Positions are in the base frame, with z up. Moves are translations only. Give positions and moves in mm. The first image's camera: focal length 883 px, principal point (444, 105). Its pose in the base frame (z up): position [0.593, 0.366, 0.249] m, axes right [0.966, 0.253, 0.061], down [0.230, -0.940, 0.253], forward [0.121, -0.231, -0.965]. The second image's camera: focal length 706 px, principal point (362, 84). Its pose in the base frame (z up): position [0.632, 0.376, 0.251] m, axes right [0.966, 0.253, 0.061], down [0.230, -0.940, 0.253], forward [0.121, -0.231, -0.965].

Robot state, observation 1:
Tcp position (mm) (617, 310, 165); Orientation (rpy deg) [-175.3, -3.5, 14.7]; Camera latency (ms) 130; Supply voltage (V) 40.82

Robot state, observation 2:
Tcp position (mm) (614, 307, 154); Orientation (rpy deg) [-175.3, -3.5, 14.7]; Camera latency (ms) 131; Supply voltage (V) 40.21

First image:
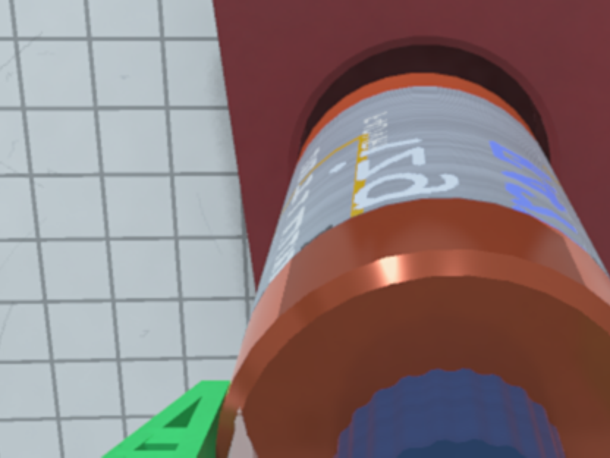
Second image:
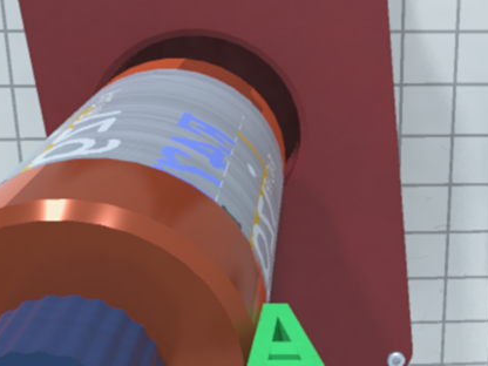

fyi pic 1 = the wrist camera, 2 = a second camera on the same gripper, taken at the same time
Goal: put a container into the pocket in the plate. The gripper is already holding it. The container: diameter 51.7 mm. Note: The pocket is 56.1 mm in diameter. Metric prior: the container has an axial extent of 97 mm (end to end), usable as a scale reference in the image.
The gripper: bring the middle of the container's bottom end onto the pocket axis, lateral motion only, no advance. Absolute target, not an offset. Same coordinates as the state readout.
(615, 307, 154)
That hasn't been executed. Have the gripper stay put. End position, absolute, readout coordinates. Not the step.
(614, 307, 154)
